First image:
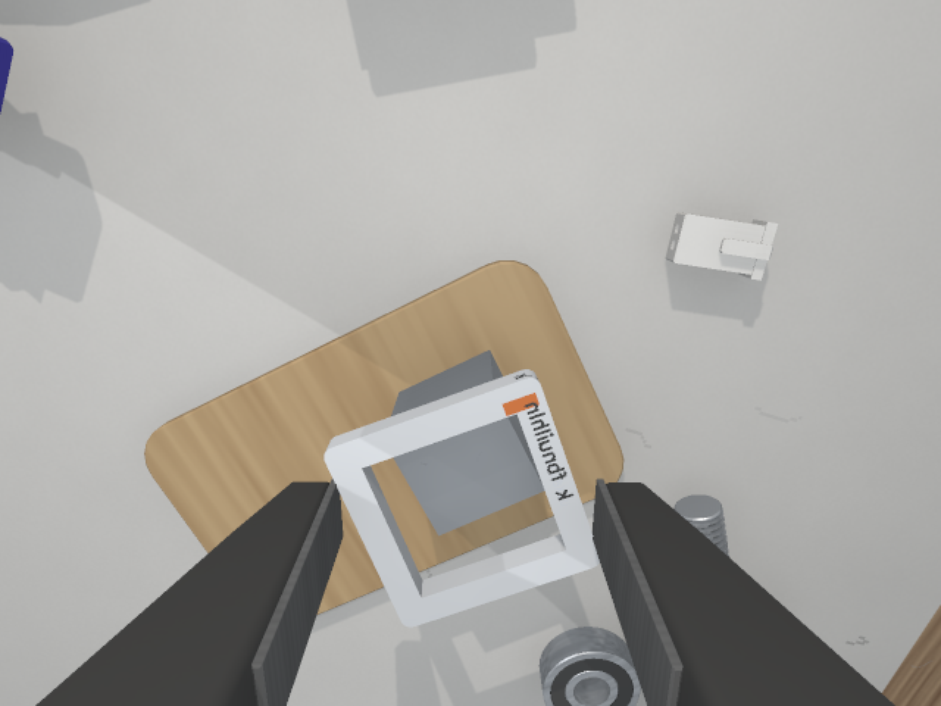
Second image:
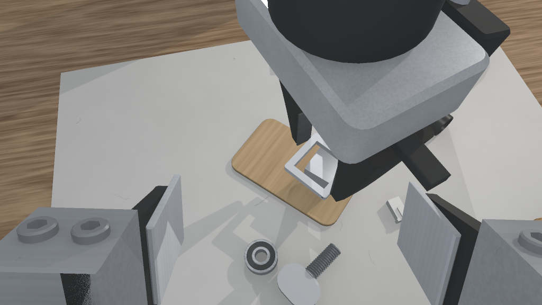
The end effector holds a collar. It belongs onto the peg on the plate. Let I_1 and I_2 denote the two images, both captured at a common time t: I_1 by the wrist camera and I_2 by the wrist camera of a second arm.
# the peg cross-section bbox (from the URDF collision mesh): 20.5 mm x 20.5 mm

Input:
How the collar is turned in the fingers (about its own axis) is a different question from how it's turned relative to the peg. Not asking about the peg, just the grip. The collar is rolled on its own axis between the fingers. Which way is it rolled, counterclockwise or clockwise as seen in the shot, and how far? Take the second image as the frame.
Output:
Counterclockwise, 20°
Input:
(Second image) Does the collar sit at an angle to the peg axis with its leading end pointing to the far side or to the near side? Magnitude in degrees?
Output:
1° to the far side
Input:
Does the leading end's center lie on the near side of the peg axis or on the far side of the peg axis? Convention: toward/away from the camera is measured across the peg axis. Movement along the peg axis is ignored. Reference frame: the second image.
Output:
near side
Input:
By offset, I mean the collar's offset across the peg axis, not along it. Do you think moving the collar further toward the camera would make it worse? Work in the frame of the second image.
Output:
Yes
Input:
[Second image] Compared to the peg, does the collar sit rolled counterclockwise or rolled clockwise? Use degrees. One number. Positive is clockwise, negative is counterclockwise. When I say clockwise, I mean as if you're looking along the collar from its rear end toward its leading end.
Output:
6
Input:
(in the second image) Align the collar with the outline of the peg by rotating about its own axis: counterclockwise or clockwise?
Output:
counterclockwise
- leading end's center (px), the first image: (466, 495)
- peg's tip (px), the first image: (465, 465)
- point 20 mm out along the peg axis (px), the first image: (463, 533)
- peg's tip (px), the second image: (324, 164)
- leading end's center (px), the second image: (319, 167)
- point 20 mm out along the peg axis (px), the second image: (328, 150)
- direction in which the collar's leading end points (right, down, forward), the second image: [-0.01, 0.45, 0.89]
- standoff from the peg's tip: 1.6 mm
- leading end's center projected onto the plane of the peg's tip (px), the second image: (319, 168)
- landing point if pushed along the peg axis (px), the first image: (466, 490)
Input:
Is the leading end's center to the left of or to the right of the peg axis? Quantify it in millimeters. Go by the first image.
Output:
0.3 mm right
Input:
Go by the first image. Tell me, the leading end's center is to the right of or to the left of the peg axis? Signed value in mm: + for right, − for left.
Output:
0.3
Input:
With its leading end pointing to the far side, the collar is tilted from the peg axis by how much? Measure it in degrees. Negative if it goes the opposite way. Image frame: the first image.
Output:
1
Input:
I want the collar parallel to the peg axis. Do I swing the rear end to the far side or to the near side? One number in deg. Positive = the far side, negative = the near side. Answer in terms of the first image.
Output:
1
